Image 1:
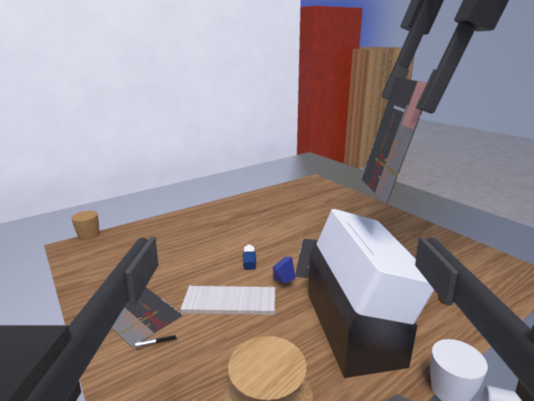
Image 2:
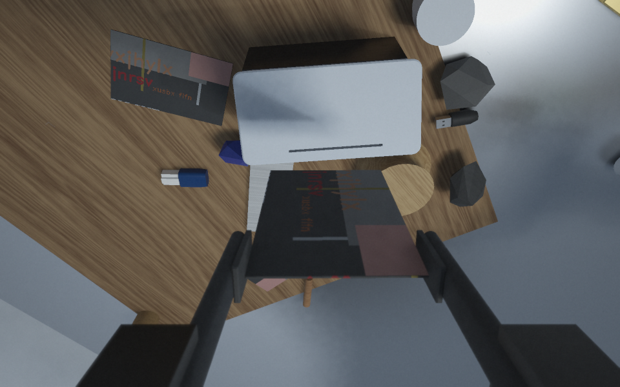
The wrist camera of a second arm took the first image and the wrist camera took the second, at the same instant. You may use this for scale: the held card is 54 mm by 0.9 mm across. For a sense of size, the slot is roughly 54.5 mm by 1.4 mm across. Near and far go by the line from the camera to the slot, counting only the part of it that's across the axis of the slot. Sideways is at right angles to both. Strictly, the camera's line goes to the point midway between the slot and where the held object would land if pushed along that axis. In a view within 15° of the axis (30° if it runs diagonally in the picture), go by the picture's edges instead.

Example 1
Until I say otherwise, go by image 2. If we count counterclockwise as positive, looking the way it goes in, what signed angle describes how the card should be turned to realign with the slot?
4°

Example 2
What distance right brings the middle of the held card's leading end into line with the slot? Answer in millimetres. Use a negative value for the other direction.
6.9

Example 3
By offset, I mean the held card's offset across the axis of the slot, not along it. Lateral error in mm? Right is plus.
-6.9 mm

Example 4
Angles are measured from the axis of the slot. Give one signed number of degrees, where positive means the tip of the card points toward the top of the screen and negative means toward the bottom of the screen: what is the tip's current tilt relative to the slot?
6

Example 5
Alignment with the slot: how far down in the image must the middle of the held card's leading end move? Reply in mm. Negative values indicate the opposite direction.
-3.2

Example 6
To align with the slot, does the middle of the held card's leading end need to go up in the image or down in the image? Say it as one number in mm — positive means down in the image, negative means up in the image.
-3.2
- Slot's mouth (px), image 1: [359, 237]
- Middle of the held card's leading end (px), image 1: [372, 191]
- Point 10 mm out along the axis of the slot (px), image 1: [364, 226]
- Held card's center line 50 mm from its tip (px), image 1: [395, 129]
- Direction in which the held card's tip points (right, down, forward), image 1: [-0.23, 0.91, 0.36]
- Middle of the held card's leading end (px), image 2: [325, 170]
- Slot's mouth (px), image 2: [335, 148]
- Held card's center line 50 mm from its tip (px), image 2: [330, 219]
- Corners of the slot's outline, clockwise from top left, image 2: [290, 150], [381, 143], [381, 146], [290, 152]
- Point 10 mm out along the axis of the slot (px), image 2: [336, 151]
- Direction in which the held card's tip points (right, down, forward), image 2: [-0.01, -0.41, 0.91]
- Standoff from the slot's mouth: 38.4 mm
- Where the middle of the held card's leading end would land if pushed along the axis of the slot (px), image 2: [323, 153]
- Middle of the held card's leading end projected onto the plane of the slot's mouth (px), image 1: [353, 232]

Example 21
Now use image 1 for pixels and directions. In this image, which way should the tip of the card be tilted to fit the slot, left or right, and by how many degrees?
Left, 5 degrees

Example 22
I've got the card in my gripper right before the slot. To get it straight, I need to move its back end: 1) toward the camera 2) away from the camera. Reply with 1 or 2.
2

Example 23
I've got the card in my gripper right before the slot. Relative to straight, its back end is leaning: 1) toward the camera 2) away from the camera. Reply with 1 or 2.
1
